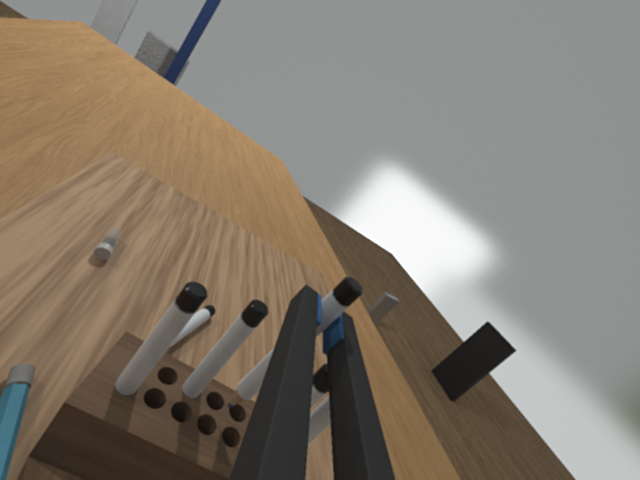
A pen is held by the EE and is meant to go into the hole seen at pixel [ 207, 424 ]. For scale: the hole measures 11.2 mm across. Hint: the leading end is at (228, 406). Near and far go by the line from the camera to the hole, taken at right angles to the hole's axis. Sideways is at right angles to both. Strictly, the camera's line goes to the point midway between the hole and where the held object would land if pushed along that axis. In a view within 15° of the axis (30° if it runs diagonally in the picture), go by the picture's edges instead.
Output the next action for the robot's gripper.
Tilt the pen's back end 3° to the left, pivoting on its leading end. Move the pen 2.2 mm to the left and 9.8 mm toward the viewer. Then guide it straight in.
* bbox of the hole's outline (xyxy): [197, 414, 216, 435]
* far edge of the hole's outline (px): (213, 417)
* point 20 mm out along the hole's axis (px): (227, 401)
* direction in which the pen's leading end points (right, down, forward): [-0.64, 0.70, 0.31]
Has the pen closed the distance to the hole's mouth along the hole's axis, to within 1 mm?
no
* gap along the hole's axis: 8.3 mm
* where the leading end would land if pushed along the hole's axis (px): (220, 415)
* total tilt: 3°
